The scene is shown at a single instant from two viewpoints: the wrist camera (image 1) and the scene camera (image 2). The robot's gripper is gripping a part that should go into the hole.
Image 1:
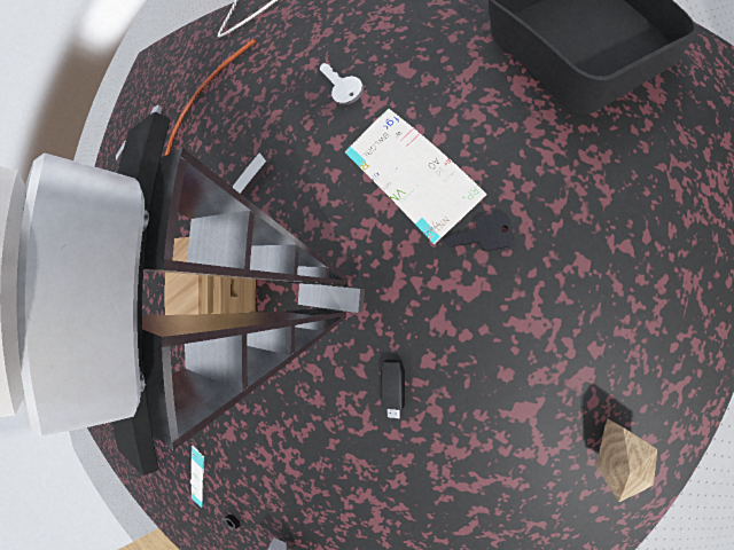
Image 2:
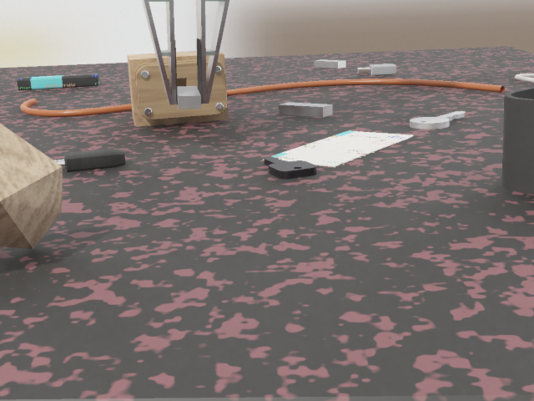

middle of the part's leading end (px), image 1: (302, 293)
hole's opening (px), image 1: (234, 288)
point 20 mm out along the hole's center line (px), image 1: (255, 289)
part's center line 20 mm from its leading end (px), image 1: (333, 297)
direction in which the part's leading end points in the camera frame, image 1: [-0.94, -0.08, 0.34]
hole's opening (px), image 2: (177, 84)
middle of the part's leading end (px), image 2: (185, 92)
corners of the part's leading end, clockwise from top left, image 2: (175, 86), (196, 86), (196, 98), (175, 98)
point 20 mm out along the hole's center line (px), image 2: (180, 87)
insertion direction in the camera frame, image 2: [-0.19, -0.24, 0.95]
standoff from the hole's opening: 56.5 mm
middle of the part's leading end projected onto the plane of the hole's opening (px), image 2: (177, 82)
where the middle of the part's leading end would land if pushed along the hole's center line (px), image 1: (233, 288)

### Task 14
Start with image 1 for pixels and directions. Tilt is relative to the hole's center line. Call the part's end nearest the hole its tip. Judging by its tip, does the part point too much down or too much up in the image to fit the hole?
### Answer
up

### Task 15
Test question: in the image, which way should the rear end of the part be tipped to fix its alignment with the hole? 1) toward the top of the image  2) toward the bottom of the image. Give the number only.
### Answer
1

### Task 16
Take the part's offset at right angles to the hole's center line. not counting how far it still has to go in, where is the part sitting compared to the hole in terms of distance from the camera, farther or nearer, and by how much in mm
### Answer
nearer, 1.0 mm

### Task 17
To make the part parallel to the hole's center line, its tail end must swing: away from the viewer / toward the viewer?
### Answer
toward

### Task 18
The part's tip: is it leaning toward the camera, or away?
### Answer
toward

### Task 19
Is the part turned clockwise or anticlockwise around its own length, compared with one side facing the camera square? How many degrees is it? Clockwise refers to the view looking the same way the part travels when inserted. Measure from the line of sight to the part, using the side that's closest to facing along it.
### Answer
4° anticlockwise

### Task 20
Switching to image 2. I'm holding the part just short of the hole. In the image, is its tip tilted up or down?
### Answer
Up

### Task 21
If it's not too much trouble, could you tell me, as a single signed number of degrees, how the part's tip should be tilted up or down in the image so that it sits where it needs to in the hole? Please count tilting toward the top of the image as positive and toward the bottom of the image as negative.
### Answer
-2°
